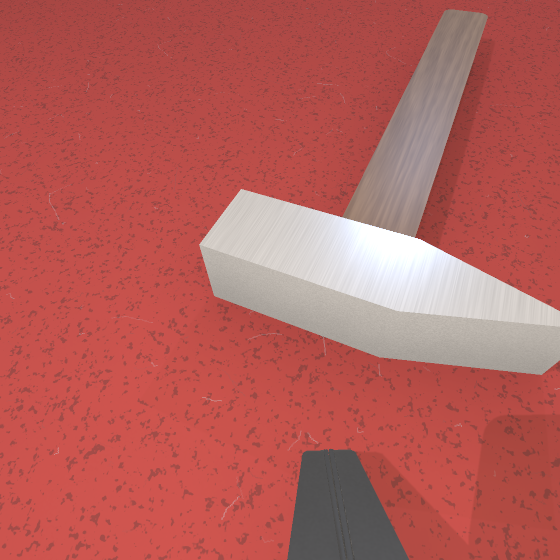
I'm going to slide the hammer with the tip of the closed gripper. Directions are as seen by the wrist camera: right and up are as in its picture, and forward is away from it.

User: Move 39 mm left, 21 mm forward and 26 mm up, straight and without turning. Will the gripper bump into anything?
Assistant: No.

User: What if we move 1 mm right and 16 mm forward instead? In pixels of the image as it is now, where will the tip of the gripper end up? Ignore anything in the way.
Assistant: [326, 433]

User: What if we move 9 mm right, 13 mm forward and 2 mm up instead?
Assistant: [353, 431]

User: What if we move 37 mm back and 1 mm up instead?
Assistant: [354, 545]

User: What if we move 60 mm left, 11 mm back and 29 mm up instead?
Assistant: [85, 353]

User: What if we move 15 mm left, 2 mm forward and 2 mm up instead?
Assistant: [273, 446]
